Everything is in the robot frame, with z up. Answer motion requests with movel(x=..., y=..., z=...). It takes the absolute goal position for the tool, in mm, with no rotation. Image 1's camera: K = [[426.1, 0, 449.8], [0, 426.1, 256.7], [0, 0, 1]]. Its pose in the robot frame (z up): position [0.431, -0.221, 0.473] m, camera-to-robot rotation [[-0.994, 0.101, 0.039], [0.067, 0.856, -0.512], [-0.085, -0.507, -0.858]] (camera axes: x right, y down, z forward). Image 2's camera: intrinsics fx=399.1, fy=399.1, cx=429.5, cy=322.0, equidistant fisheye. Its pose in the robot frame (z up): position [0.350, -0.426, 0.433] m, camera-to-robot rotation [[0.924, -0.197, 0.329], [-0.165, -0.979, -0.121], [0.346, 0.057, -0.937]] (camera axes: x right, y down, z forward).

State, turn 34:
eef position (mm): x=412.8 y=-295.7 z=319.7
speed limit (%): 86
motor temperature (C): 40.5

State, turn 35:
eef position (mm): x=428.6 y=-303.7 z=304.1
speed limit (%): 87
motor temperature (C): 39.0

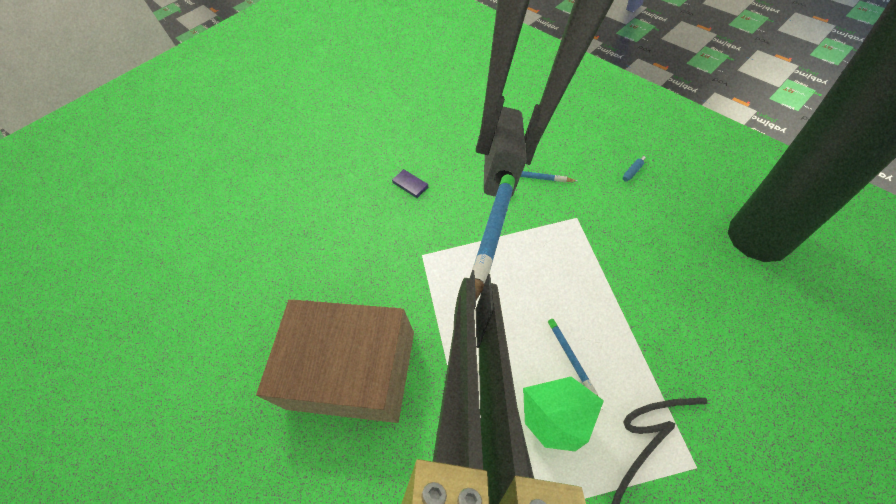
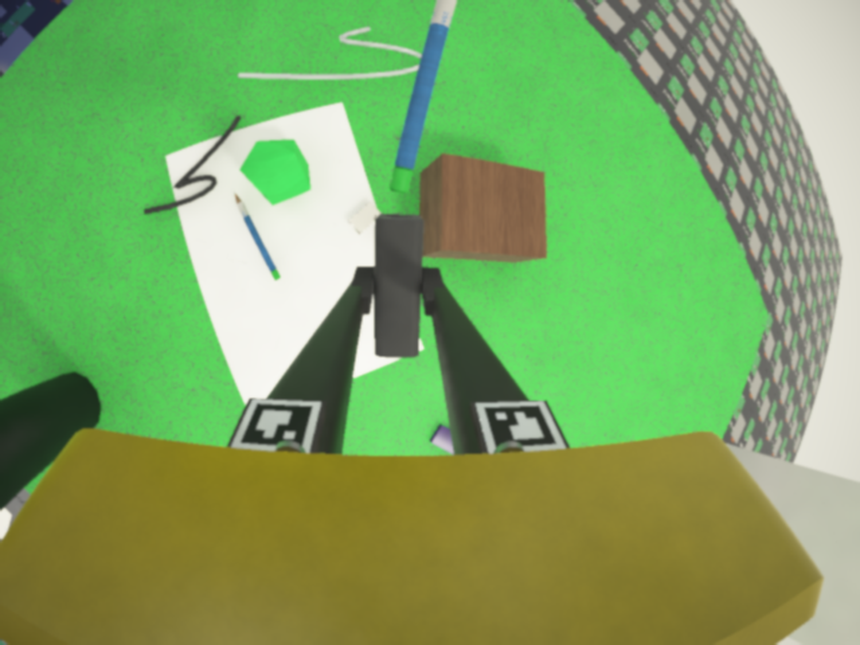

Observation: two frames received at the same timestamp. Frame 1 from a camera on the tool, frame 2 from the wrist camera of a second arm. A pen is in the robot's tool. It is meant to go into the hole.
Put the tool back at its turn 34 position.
movel(x=412.8, y=-295.7, z=319.7)
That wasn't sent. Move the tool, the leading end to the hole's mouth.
movel(x=429.9, y=-312.6, z=295.5)
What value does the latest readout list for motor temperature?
39.0 C
